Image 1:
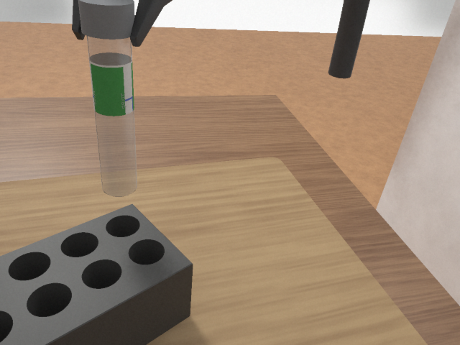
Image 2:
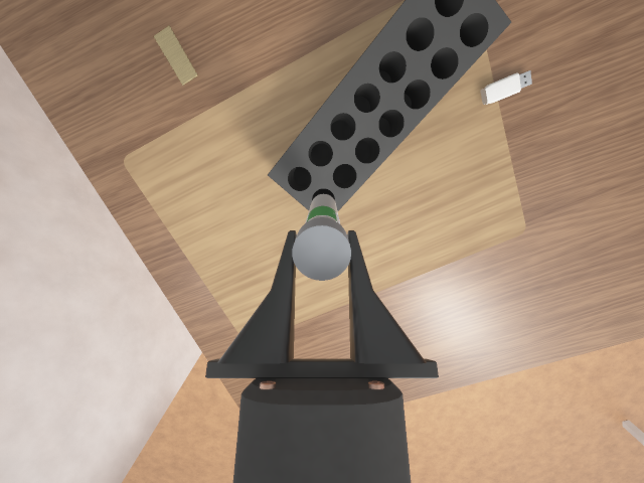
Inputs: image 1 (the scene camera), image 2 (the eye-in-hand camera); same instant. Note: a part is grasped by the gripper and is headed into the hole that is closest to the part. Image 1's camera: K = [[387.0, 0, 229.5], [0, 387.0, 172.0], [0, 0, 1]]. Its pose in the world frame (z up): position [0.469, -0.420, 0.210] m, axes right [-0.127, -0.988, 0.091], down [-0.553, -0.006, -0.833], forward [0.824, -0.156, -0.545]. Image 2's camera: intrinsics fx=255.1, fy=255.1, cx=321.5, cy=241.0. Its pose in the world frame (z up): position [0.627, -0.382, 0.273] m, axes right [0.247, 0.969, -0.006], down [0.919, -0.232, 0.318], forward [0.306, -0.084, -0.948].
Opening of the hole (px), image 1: (123, 225)
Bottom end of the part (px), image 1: (119, 187)
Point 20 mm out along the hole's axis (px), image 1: (121, 201)
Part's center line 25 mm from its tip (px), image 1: (117, 151)
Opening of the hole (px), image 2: (323, 200)
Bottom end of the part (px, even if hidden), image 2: (323, 206)
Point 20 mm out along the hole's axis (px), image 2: (323, 204)
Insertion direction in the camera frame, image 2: [0.01, -0.32, 0.95]
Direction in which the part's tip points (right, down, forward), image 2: [0.01, -0.32, 0.95]
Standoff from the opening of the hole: 30 mm
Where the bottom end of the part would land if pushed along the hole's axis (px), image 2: (323, 200)
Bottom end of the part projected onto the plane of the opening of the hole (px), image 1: (122, 225)
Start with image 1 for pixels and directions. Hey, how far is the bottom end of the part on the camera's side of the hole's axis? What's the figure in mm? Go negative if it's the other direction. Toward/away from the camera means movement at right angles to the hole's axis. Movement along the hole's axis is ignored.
0
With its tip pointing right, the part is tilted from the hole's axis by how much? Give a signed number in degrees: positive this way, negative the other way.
0
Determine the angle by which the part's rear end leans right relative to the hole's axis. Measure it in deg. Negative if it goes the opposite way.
0
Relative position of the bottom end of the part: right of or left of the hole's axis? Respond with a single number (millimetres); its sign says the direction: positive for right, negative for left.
0
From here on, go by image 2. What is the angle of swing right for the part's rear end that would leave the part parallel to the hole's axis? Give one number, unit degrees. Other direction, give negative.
0
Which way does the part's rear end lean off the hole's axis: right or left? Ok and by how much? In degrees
0°
